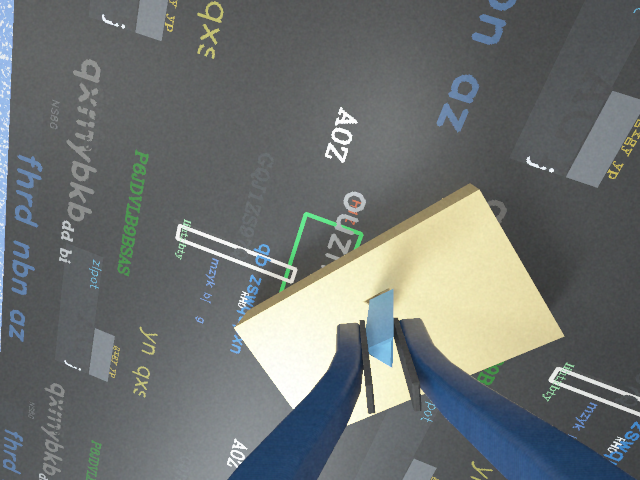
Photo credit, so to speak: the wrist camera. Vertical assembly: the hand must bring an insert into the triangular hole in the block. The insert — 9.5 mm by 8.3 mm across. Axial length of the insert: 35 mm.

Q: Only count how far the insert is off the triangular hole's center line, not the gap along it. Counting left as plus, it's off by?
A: -1.4 mm

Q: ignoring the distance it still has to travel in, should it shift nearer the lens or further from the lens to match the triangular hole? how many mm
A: further from the lens, 1.0 mm

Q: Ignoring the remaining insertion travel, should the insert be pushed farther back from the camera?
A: Yes.
